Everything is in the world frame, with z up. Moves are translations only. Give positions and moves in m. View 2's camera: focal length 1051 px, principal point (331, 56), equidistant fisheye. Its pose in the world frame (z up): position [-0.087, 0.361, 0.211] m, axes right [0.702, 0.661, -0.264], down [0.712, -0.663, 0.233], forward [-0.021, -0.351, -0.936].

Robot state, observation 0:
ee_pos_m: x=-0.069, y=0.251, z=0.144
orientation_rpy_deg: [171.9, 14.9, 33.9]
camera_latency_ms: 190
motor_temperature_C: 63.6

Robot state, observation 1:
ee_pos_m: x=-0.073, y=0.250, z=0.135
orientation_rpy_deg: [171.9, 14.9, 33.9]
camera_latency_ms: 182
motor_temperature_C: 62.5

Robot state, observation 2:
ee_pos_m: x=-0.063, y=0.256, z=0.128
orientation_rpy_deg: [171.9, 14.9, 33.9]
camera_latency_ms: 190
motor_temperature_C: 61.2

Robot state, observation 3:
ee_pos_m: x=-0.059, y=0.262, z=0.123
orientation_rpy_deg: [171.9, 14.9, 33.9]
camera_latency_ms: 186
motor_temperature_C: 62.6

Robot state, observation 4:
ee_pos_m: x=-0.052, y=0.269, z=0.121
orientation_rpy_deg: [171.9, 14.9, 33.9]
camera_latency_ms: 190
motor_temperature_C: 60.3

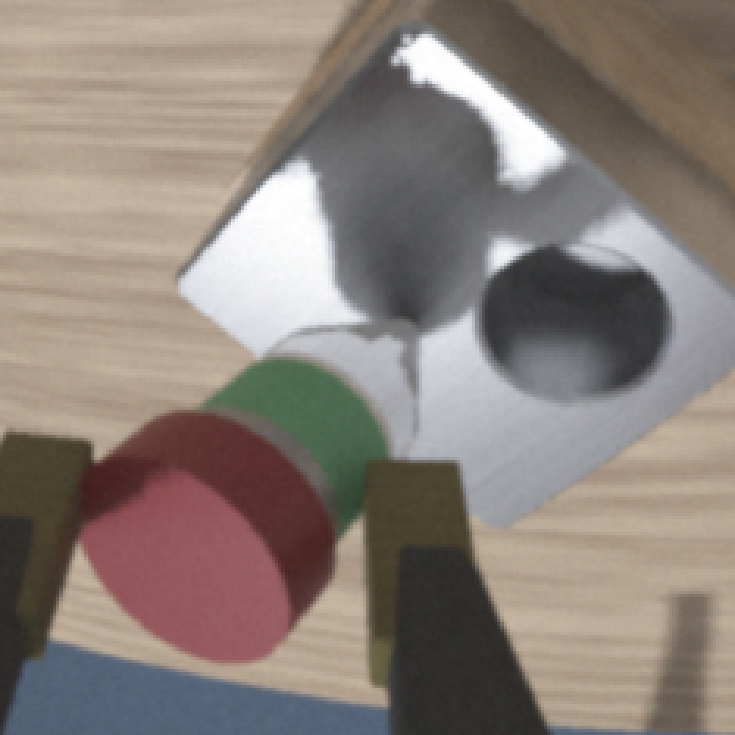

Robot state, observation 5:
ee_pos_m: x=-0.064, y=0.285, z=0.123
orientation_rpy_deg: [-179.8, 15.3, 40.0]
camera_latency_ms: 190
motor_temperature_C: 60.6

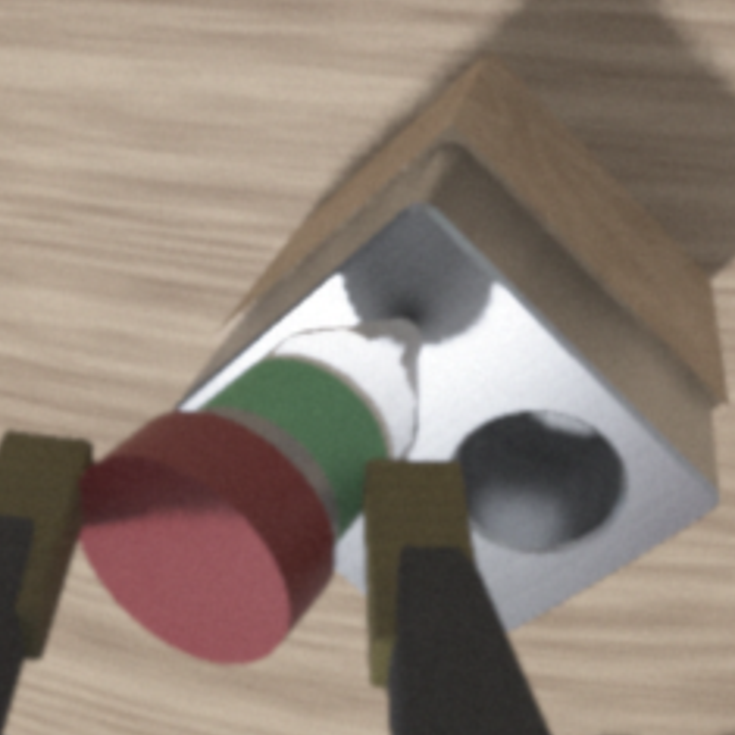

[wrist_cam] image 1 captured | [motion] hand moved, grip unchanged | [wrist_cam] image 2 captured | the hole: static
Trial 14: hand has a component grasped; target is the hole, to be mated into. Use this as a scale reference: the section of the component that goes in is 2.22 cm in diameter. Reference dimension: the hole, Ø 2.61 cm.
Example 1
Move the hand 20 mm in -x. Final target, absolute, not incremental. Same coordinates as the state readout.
x=-0.084, y=0.285, z=0.123

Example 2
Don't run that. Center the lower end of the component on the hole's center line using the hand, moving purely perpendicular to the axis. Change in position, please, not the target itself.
x=0.032, y=-0.004, z=0.000

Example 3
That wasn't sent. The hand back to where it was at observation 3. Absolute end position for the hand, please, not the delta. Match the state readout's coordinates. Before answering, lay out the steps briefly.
Now at x=-0.064, y=0.285, z=0.123
Move by x=0.005, y=-0.023, z=0.000
x: -0.064 + 0.005 = -0.059
y: 0.285 - 0.023 = 0.262
z: 0.123 + 0.000 = 0.123
Answer: x=-0.059, y=0.262, z=0.123
